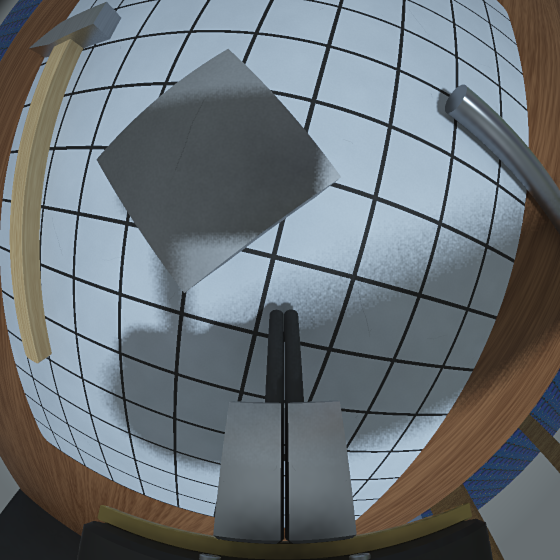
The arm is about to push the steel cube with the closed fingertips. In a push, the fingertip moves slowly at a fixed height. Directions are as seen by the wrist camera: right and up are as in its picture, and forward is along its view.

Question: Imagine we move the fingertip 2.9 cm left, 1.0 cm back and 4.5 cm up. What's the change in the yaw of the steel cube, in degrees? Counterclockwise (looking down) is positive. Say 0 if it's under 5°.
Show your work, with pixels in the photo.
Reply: The push goes from [283, 320] to [222, 225].
In the photo, it goes mostly up.
The center of mass is at [222, 175]. Projected to the push's height, it's at [234, 184].
The push's line passes left of the center of mass.
Pushing up, left of the center of mass, turns it clockwise.
Answer: -21
